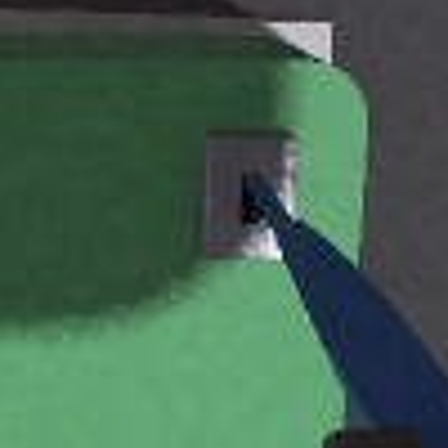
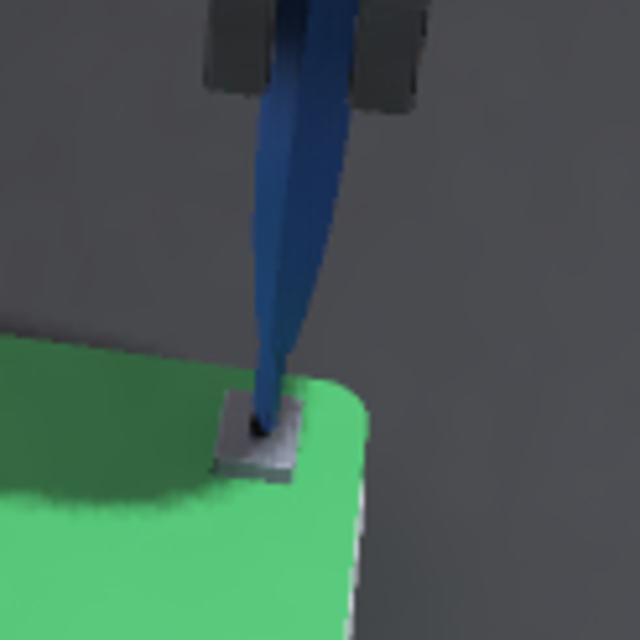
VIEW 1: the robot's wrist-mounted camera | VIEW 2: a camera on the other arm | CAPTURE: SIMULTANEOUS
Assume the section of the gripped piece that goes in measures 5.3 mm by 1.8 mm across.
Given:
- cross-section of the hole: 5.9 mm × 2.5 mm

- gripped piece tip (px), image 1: (259, 190)
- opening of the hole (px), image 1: (252, 199)
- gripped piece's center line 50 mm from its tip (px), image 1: (411, 419)
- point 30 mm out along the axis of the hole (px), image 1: (336, 283)
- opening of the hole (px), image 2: (260, 425)
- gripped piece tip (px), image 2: (265, 418)
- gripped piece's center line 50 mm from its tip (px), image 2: (302, 125)
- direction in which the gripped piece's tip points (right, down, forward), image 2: [-0.17, 0.68, 0.72]
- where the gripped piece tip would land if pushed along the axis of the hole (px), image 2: (265, 420)
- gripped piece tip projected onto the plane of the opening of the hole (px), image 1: (258, 189)
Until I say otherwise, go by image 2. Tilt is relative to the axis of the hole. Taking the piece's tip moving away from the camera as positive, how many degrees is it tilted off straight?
7°
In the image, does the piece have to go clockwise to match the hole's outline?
Yes.
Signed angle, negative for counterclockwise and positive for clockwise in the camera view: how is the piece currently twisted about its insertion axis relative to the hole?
-28°
